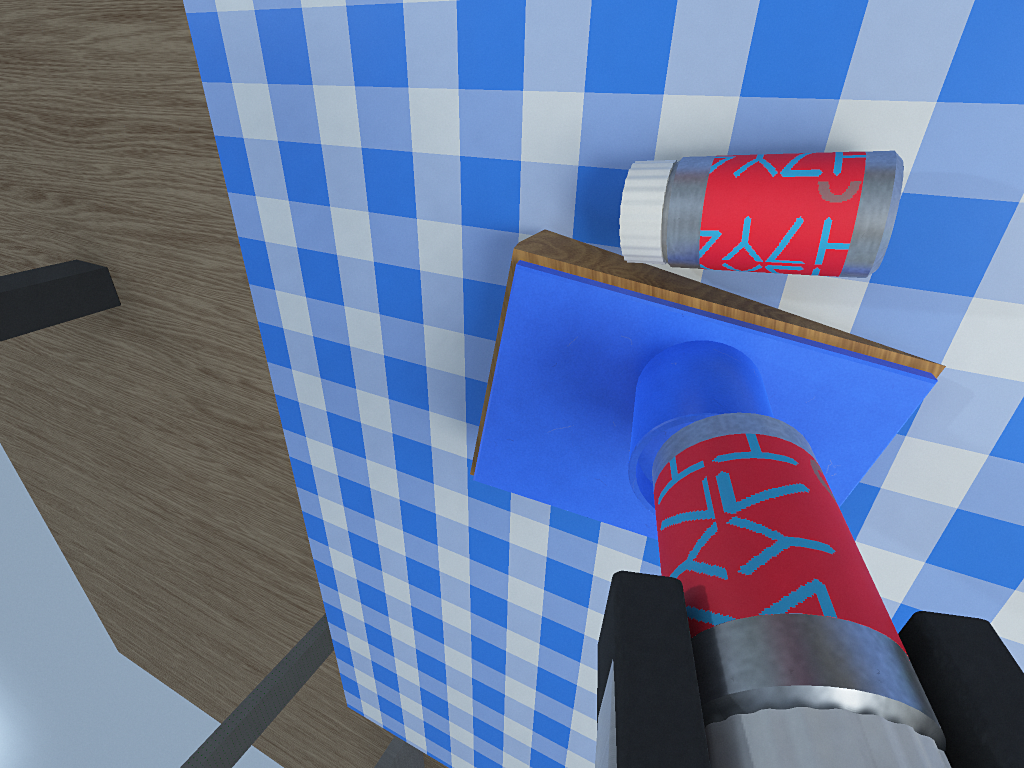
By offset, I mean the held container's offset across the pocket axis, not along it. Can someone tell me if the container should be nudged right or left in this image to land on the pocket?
It should be nudged left.

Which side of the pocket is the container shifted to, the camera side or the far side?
The camera side, 21.9 mm.

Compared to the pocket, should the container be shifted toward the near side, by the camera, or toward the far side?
Toward the far side, 21.9 mm.

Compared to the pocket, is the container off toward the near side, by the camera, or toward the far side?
Toward the near side, 21.9 mm.

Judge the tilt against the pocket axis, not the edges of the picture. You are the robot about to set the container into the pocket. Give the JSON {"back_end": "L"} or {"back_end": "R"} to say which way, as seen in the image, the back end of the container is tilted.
{"back_end": "R"}

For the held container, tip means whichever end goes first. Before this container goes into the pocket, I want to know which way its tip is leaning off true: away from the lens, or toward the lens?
Toward the lens

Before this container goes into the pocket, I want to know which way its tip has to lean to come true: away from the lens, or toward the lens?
Away from the lens

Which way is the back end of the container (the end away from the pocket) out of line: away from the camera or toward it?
Away from the camera
